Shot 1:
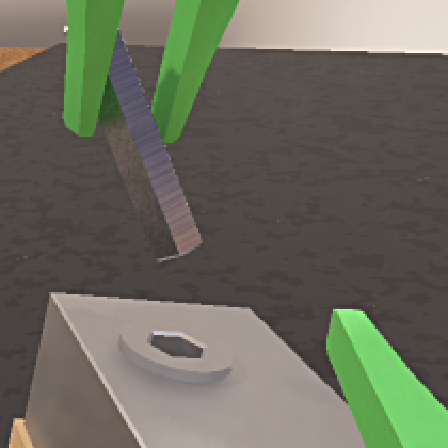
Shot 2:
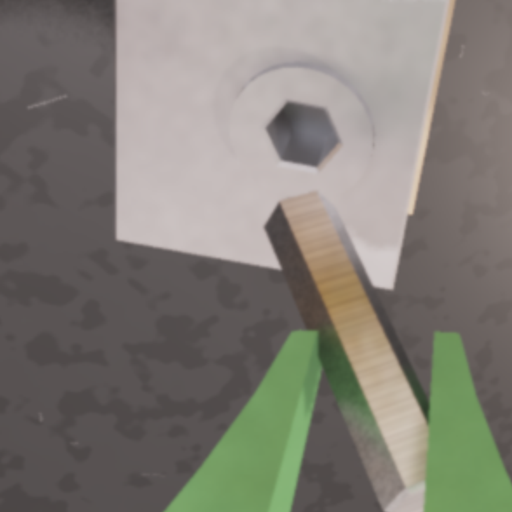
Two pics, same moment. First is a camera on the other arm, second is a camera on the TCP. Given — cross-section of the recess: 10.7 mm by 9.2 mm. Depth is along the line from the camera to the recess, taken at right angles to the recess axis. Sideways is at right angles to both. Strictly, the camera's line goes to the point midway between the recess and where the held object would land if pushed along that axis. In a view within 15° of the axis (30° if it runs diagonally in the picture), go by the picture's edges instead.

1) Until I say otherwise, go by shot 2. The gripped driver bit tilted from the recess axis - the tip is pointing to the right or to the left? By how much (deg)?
33° left

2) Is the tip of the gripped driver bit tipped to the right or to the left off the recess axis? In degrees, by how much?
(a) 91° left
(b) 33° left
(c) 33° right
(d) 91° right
b

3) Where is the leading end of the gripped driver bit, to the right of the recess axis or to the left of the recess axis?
Right

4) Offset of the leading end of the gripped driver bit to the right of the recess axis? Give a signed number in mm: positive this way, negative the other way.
3.1

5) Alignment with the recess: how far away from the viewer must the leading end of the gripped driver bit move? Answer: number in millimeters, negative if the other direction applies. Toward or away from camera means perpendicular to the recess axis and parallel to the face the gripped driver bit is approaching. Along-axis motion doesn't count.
-2.5

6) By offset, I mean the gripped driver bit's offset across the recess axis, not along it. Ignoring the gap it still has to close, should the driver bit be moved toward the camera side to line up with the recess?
Yes

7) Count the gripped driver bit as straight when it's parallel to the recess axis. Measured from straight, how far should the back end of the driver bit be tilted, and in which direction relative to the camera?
13°, toward the camera

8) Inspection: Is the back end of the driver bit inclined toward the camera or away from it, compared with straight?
The back end is inclined 13° away from the camera.

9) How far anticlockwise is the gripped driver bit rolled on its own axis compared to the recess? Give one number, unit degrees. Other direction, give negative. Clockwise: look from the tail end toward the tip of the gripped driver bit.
11
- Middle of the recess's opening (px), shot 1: (177, 344)
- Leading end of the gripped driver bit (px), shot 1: (179, 251)
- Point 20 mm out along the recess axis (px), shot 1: (204, 239)
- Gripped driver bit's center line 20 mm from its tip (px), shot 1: (137, 144)
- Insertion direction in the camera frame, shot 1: [-0.18, 0.92, 0.35]
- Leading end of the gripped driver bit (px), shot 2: (298, 213)
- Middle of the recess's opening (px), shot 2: (301, 137)
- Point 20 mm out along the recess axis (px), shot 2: (276, 201)
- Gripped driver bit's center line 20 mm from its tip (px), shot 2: (353, 335)
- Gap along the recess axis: 16.4 mm
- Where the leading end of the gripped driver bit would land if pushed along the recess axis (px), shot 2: (316, 159)
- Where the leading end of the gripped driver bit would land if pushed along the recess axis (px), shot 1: (158, 335)
